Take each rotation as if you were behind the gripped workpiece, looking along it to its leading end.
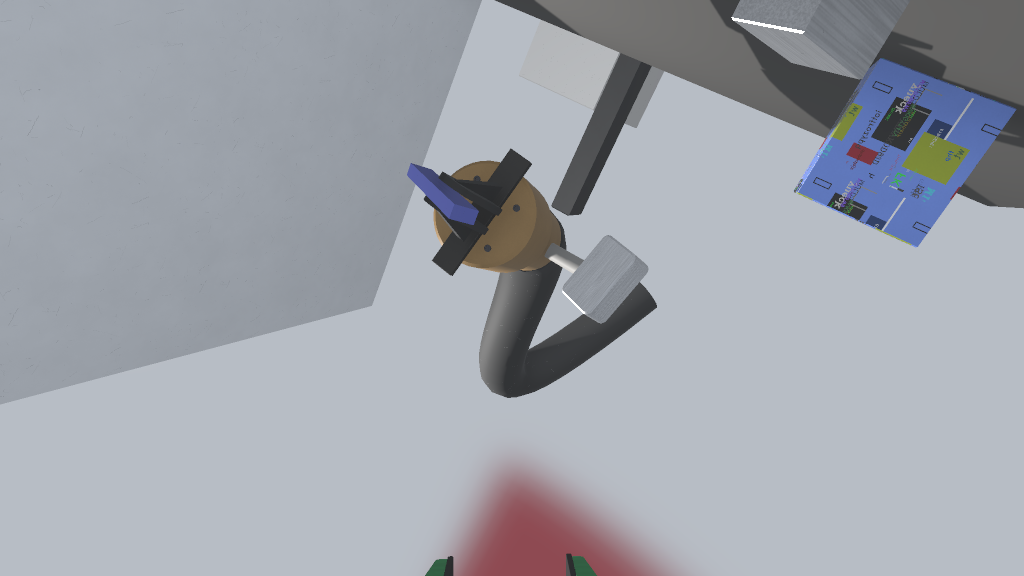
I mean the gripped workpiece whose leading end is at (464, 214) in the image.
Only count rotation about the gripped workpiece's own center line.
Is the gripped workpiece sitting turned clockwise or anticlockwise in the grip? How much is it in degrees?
Clockwise, 16°
